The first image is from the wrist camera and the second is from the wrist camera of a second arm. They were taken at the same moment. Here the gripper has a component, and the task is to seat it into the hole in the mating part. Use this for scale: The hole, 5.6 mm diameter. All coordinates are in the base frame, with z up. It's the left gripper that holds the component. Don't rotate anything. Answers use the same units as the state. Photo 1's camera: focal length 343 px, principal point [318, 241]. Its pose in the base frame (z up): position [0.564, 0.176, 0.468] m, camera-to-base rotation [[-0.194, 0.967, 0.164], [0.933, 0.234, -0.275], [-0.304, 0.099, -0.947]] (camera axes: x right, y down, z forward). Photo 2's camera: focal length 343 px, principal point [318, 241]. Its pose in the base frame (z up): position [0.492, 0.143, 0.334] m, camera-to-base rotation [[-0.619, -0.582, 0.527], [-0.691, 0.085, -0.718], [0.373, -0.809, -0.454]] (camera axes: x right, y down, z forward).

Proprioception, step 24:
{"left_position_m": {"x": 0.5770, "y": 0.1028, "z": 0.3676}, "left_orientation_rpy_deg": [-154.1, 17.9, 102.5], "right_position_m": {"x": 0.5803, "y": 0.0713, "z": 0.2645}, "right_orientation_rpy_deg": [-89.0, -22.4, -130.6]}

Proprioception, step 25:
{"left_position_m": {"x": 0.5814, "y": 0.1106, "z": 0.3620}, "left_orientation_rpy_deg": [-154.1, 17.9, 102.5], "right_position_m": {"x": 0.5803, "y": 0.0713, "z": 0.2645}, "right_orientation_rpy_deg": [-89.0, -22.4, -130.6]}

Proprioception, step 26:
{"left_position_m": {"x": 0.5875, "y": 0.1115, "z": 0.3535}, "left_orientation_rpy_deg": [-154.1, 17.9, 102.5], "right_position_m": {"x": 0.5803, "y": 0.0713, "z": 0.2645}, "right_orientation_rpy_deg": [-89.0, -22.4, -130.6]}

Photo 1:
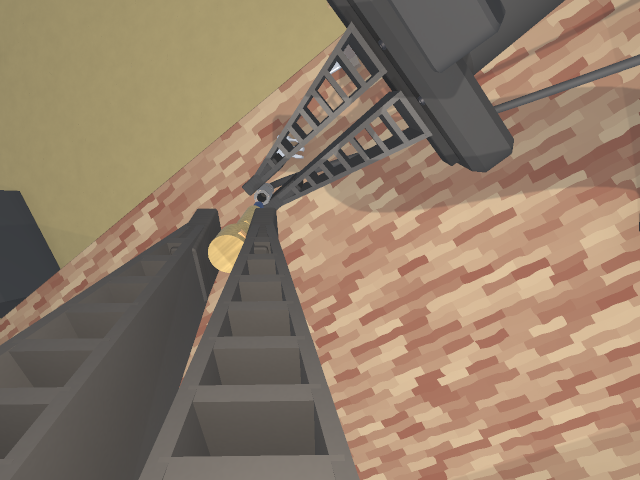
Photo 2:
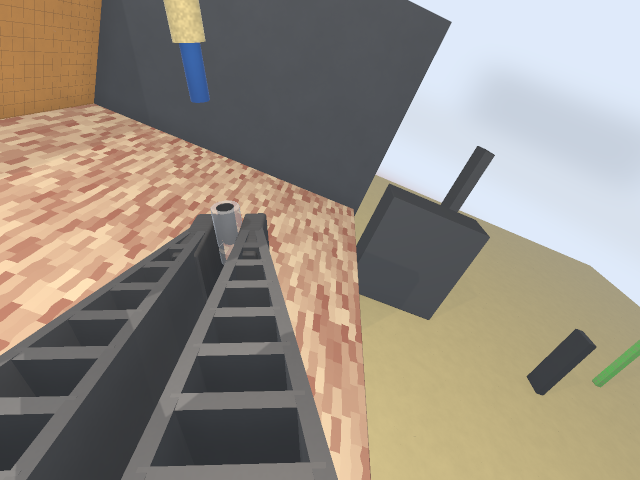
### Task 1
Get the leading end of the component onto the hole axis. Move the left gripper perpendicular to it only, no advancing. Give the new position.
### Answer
{"x": 0.5920, "y": 0.1083, "z": 0.3538}

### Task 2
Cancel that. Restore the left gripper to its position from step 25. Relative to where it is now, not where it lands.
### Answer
{"x": -0.0061, "y": -0.0009, "z": 0.0085}
